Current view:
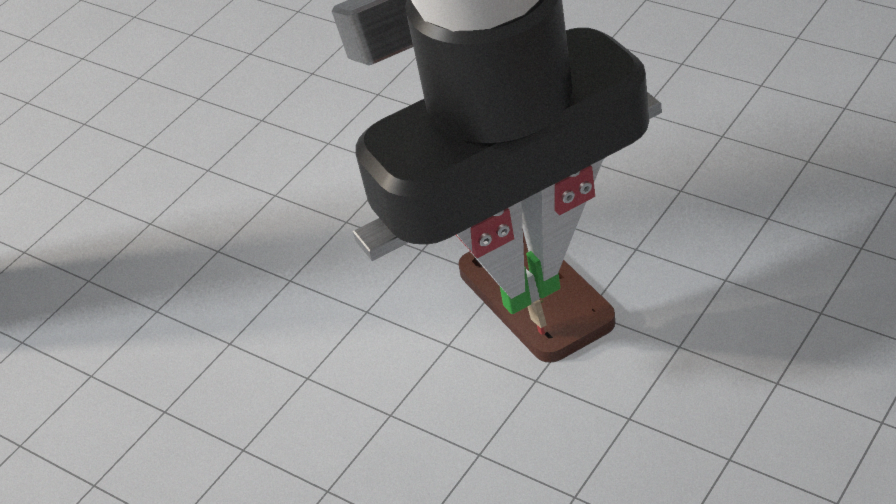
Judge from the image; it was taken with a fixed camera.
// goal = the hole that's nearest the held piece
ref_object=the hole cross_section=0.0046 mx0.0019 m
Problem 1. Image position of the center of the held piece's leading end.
(541, 332)

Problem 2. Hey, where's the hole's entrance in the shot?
(548, 335)

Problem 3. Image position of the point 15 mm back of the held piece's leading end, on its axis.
(534, 304)

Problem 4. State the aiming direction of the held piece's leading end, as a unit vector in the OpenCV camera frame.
[0.24, 0.82, 0.51]

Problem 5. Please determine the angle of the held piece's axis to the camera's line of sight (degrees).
55

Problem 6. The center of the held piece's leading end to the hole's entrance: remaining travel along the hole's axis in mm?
2 mm

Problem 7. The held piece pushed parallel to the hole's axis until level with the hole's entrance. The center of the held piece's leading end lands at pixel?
(541, 335)

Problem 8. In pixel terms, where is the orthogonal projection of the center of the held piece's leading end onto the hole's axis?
(547, 332)

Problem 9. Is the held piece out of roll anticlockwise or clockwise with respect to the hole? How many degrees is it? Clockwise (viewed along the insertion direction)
Hard to tell from this view: probably between 26 degrees clockwise and 8 degrees anticlockwise. A closer look or another angle would help.

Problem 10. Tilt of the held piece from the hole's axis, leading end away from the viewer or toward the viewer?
toward

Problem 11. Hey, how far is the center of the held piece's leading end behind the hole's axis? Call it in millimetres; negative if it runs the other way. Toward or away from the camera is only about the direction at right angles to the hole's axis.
0
